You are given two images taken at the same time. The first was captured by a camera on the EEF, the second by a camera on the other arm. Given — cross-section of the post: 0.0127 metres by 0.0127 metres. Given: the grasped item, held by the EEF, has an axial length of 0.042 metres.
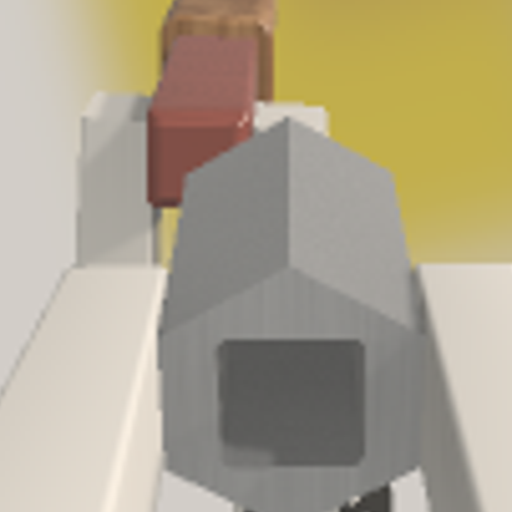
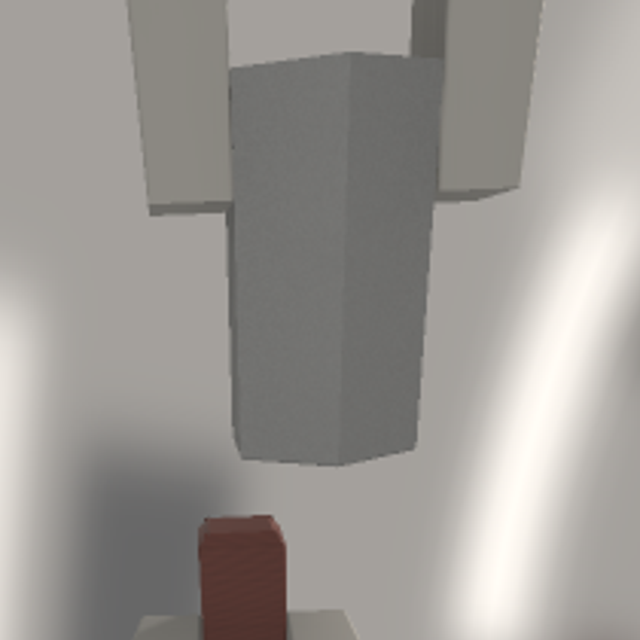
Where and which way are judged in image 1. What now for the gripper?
Swing the grasped item's back end 3 degrees closer to the camera, pivoting on its leading end. Turn it 2 degrees clockwise, as seen from its back end. Move the grasped item 11.7 mm left and 3.2 mm closer to the camera. Then guide it straight on.
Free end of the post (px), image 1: (197, 163)
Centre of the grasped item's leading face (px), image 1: (289, 227)
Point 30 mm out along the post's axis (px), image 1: (180, 243)
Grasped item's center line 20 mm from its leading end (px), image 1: (290, 300)
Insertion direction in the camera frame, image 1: [0.00, -0.42, 0.91]
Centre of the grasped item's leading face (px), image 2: (319, 443)
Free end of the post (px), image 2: (239, 523)
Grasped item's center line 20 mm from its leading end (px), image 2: (322, 285)
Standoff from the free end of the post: 11.9 mm
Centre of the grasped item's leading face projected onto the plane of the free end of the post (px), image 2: (319, 527)
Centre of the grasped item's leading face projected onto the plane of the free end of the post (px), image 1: (289, 197)
